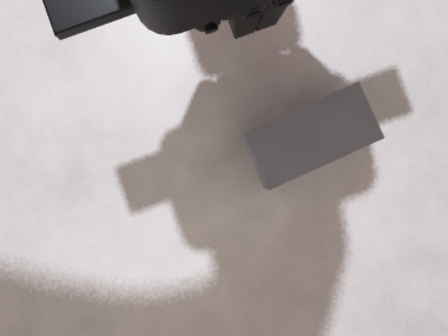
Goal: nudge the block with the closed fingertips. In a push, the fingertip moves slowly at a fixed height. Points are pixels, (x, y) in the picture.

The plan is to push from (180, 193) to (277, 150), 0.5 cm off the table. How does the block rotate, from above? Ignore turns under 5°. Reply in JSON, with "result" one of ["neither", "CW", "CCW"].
{"result": "neither"}
